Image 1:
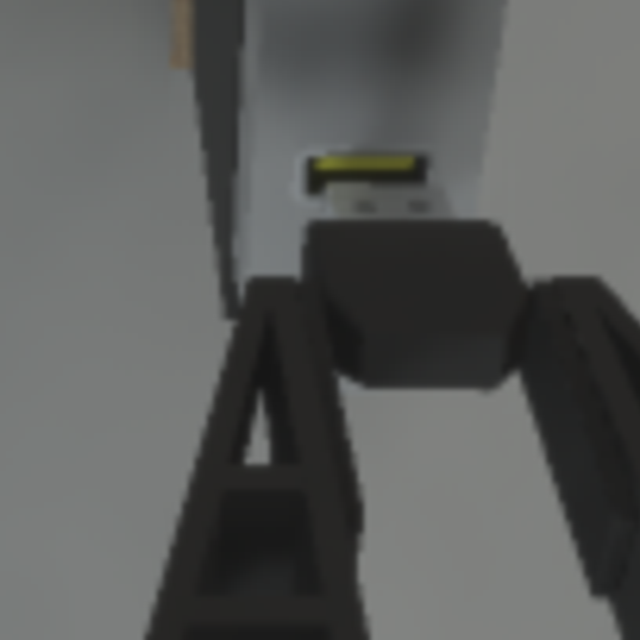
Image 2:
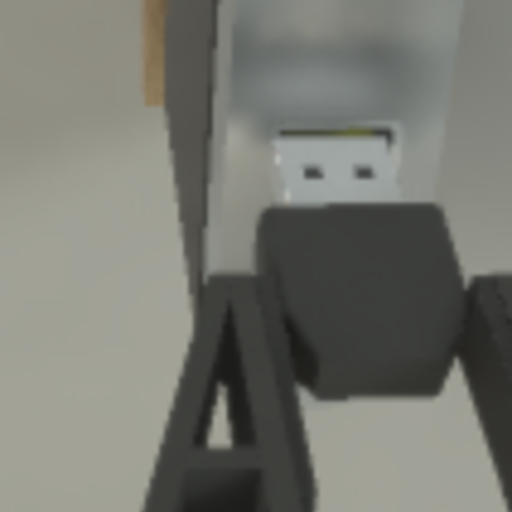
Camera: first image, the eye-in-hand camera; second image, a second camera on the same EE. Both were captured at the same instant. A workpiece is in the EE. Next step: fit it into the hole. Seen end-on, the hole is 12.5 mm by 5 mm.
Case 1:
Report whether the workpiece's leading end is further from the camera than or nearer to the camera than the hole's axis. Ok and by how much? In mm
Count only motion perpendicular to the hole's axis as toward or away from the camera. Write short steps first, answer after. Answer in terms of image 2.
Image 2: tip at (326, 151), hole at (333, 148)
Image 1: tip at (381, 203), hole at (365, 174)
Let g be the gap along the axis, d the offset away from image 2's camera, and s the offset to the right in image 2
s ≈ -0.8 mm
In image 2 it looks 0.1 mm out along the axis: 0.56 g + 0.83 d = 0.1
In image 1 it looks 3.1 mm out along the axis: 0.58 g - 0.82 d + 0.02 s = 3.1
Solving: g = 2.8 mm, d = -1.8 mm
So: nearer, 1.8 mm
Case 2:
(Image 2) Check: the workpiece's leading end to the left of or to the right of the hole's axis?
left
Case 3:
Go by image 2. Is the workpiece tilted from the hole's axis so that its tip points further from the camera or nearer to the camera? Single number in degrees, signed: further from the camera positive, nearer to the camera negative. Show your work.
If it were straight, the workpiece would be seen about 34° from end-on
It's seen about 44° from end-on
Its tail end leans 44 - 34 = 10° further from the camera, so its tip points nearer to the camera
So: -10
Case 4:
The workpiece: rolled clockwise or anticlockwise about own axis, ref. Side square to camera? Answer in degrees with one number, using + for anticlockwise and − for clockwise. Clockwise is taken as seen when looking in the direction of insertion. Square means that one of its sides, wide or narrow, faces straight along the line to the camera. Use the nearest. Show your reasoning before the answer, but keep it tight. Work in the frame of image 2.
Across its tip, its midline runs from (270, 152) to (382, 150)
Square to the camera, that would run from (271, 165) to (382, 138)
So it's rolled about 17° clockwise
So: -17
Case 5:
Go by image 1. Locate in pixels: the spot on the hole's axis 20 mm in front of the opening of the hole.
(396, 295)
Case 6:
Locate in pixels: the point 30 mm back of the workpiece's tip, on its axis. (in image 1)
(429, 352)
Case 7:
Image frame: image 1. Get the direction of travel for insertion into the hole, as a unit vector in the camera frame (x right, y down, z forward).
[0.00, -0.60, 0.80]
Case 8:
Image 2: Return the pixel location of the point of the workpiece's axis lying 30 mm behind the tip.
(377, 366)
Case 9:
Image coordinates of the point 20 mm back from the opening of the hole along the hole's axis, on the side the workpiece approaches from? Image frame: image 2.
(364, 258)
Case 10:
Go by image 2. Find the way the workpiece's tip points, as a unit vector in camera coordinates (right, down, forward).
[-0.03, -0.72, 0.69]
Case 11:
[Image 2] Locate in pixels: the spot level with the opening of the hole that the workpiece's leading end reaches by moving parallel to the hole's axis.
(322, 137)
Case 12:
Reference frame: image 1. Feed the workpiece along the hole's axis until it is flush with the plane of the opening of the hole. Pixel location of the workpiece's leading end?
(377, 186)
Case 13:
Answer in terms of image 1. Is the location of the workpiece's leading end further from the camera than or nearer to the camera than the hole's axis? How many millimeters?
further, 1.8 mm
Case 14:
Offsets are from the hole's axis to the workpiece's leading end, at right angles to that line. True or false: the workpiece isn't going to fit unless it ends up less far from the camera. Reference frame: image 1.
True
